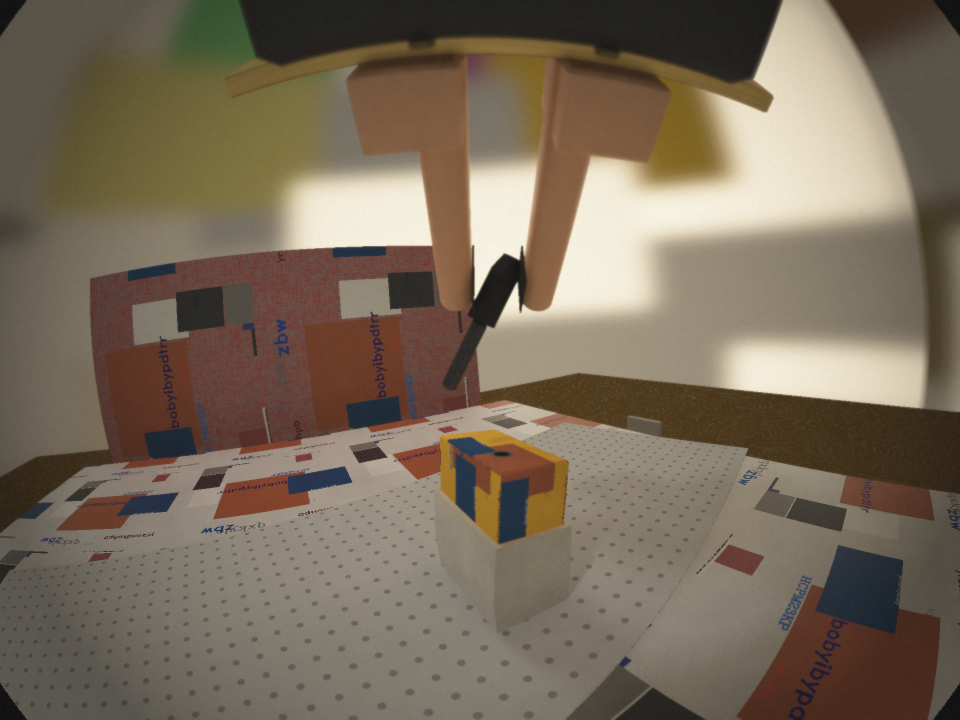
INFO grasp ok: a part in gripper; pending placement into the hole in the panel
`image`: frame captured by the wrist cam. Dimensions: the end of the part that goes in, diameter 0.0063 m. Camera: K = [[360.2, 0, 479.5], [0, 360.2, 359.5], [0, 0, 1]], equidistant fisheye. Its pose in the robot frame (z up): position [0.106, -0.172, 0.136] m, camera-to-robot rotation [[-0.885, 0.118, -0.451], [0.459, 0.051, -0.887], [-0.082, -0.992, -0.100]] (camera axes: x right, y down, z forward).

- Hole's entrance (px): [501, 454]
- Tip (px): [448, 388]
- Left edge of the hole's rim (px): [493, 454]
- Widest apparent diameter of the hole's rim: 16 px
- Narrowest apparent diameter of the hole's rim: 5 px
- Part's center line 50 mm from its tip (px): [503, 275]
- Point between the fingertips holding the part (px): [496, 294]
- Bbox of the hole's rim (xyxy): [493, 451, 509, 456]
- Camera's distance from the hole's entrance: 15.8 cm
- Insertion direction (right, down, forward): [-0.01, 1.00, 0.05]
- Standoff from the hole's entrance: 29 mm
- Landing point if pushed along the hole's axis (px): [448, 457]
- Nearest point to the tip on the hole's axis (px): [503, 387]
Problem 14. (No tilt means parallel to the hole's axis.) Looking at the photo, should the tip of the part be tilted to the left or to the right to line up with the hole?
To the right.
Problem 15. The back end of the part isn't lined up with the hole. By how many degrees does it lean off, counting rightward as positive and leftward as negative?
+25°
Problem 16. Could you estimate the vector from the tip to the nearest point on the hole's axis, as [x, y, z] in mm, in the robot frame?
[-22.7, 5.4, -2.5]
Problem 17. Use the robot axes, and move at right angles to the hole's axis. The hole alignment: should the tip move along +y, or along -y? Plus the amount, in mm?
+y, 5 mm
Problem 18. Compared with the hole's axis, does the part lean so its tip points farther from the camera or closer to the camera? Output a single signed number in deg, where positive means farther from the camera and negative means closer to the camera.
+9
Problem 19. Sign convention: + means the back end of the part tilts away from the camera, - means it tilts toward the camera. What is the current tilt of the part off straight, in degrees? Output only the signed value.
-9
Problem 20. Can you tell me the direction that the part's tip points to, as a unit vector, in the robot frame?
[0.41, -0.31, -0.85]
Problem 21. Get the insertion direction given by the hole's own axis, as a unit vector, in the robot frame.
[0.11, 0.00, -0.99]
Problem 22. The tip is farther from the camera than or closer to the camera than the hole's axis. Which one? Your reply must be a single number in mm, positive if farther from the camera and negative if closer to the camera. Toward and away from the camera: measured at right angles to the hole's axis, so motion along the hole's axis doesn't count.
-5
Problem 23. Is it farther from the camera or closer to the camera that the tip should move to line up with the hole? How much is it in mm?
Farther, 5 mm
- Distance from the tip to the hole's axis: 23 mm
